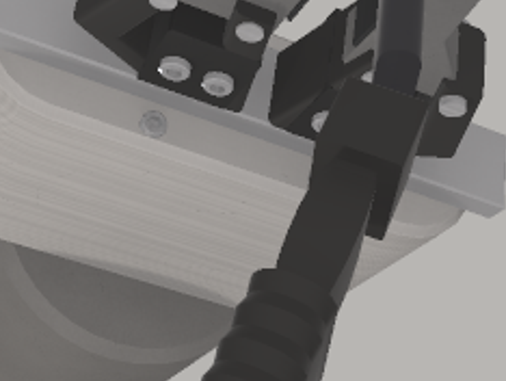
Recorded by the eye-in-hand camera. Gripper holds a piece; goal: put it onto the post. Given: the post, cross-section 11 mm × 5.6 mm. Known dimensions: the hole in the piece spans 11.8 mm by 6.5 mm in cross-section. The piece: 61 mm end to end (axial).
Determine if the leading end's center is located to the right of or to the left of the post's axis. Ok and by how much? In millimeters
Left, 2 mm
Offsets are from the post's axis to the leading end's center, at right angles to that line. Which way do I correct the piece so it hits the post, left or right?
right
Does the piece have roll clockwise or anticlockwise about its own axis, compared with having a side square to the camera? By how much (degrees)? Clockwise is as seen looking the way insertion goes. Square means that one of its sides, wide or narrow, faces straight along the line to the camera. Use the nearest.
Anticlockwise, 7°
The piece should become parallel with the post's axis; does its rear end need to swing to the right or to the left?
Right
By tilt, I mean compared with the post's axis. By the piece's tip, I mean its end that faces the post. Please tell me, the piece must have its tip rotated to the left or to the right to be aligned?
To the left.
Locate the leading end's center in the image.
(378, 128)
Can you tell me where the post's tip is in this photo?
(395, 79)
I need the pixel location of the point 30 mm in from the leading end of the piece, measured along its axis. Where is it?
(289, 327)
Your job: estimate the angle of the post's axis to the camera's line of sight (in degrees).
48°
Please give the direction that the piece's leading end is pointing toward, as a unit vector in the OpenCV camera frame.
[0.40, -0.76, 0.51]
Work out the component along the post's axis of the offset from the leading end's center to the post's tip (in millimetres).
8 mm
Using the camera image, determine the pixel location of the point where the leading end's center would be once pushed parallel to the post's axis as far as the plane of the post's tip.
(382, 78)
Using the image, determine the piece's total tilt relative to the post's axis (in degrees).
15°
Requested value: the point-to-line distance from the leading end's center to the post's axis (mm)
2 mm
